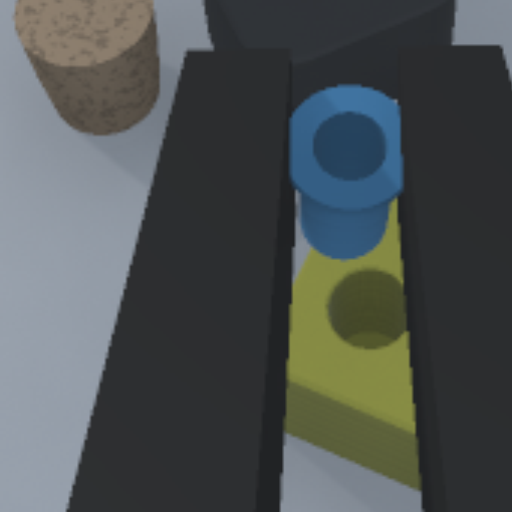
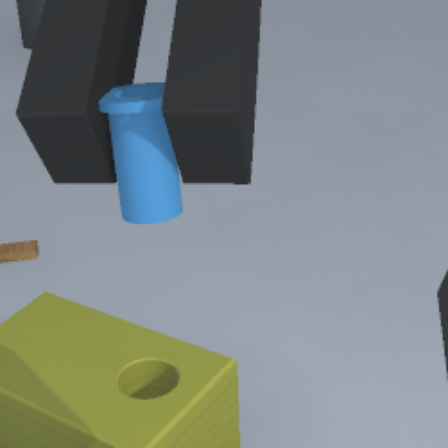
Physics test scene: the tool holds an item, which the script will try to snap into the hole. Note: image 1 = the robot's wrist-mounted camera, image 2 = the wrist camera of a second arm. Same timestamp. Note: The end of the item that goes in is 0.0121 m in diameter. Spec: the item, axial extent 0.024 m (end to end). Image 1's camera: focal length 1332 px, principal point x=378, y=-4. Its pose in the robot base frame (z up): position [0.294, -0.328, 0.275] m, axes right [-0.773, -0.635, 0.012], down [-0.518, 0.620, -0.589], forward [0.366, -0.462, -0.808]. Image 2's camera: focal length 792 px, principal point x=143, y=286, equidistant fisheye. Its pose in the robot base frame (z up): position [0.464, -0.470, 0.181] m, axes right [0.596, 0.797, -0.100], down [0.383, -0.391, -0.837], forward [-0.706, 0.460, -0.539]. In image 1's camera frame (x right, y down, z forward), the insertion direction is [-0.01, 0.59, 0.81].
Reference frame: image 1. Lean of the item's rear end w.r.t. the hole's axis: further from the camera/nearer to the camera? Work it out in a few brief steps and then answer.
Tip at x=343, y=217
20 mm back along its center line: x=348, y=160
If it were straight, that would be at x=342, y=144
The difference has a component of 14.9 px nearer to the camera
At about 7.03 px/mm, that's 14.9 / 7.03 = 2.1 mm
Its rear end leans asin(2.1 / 20) = 6° that way, so its tip points further from the camera
Final answer: Nearer
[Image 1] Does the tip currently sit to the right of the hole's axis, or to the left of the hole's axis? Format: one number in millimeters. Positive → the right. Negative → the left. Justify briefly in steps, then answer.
Tip at x=343, y=217, hole at x=370, y=307
Gap along the axis ≈ 39.6 mm
Pushed straight in, it lands at x=346, y=329
Its miss has a component of 24.5 px to the left
Scale that way ≈ 6.17 px/mm
Offset = 24.5 / 6.17 = 4.0 mm
Final answer: -4.0
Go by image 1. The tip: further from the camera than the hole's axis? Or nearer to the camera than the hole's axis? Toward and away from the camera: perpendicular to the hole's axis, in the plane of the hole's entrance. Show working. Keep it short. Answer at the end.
Image 1: tip at x=343, y=217, hole at x=370, y=307
Image 2: tip at x=152, y=212, hole at x=148, y=377
Let g be the gap along the axis, d the offset away from image 1's camera, and s the offset to the right in image 1
s ≈ -4.0 mm
In image 1 it looks 12.0 mm out along the axis: 0.39 g + 0.92 d + 0.02 s = 12.0
In image 2 it looks 32.1 mm out along the axis: 0.78 g - 0.6 d + 0.19 s = 32.1
Solving: g = 39.4 mm, d = -3.6 mm
Final answer: Nearer
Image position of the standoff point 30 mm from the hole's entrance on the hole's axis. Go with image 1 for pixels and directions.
x=372, y=224
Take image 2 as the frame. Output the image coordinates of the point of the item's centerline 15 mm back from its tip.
x=143, y=139
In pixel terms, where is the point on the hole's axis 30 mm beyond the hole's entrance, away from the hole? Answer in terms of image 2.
x=133, y=262
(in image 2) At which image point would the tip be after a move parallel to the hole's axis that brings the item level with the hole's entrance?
x=168, y=368
